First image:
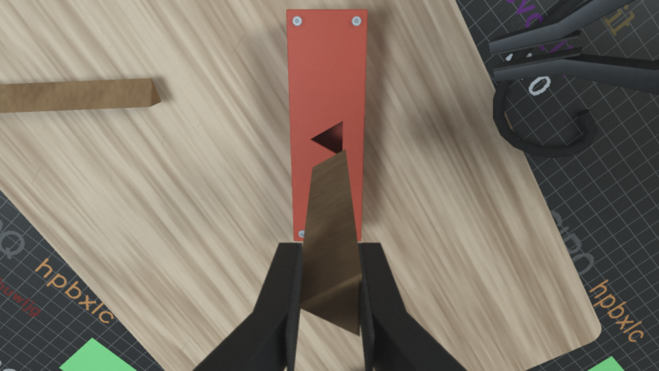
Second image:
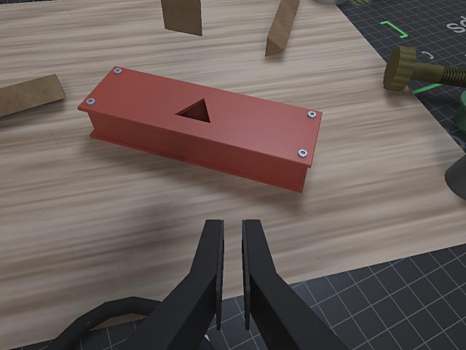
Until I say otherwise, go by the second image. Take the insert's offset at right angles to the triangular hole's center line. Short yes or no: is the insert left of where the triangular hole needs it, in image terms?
Yes
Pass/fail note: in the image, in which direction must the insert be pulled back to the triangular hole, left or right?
Right
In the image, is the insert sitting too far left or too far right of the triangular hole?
Left
